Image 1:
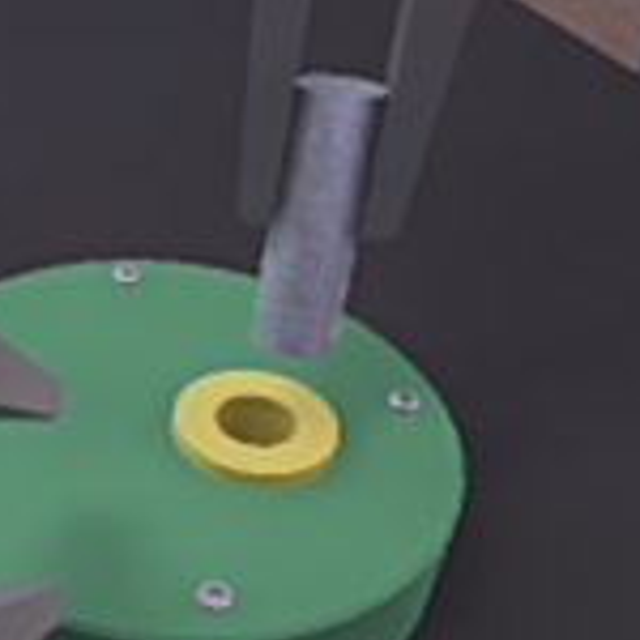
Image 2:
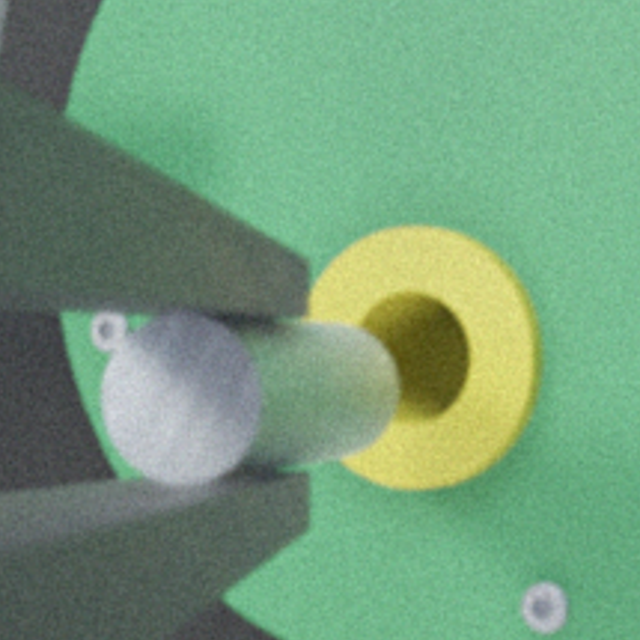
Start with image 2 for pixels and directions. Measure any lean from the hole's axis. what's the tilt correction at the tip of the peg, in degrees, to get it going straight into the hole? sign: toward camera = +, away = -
+11°

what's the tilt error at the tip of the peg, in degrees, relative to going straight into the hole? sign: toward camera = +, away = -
-11°

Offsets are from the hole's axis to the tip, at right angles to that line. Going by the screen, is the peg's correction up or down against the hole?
The correction is up on the screen.
